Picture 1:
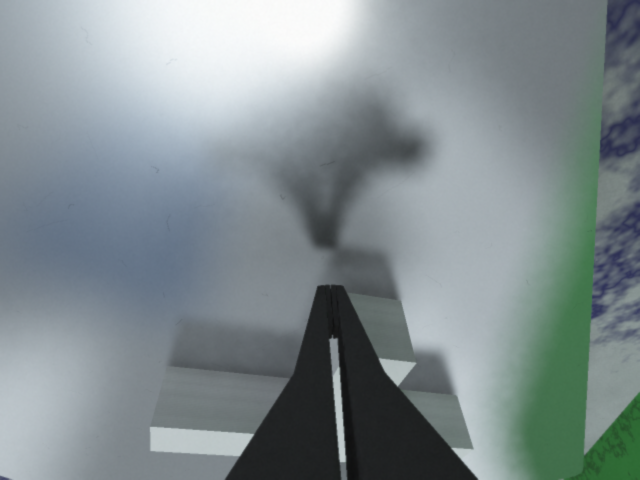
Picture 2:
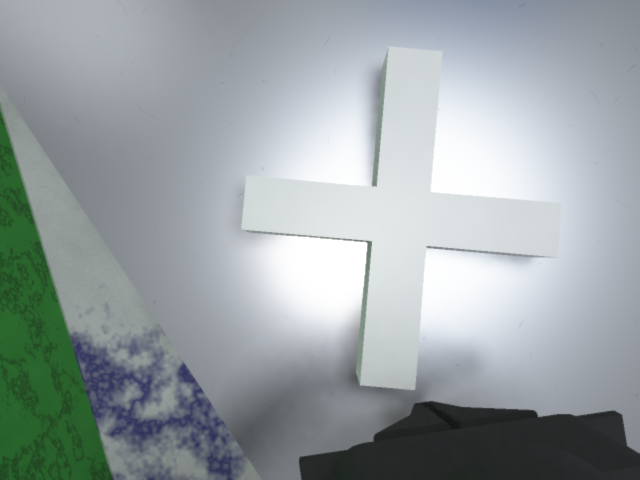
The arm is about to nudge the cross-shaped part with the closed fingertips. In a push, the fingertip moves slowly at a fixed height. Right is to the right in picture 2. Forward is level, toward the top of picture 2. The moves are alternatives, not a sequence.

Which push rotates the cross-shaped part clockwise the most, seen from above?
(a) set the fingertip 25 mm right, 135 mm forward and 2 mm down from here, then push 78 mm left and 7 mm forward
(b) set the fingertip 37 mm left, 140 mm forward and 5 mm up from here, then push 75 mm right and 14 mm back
(b)

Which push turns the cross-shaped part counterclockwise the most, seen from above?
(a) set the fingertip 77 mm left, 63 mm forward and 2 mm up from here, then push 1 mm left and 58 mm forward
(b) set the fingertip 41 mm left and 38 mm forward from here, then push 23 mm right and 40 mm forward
(b)

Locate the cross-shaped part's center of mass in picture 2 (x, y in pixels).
(397, 218)

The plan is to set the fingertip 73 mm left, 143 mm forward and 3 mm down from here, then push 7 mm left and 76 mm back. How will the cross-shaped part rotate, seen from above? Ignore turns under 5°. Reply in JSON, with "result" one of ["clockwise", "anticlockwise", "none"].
{"result": "anticlockwise"}

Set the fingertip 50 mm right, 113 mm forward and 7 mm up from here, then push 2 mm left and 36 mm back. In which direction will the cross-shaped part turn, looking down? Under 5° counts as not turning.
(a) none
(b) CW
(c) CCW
b

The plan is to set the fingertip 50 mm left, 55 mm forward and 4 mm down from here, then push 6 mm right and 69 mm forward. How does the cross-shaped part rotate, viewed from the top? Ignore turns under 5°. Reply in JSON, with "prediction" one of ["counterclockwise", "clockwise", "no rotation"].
{"prediction": "clockwise"}

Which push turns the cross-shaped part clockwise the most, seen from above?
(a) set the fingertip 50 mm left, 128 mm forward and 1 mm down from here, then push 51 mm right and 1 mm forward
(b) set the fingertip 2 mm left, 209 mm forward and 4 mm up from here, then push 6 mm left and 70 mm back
(a)
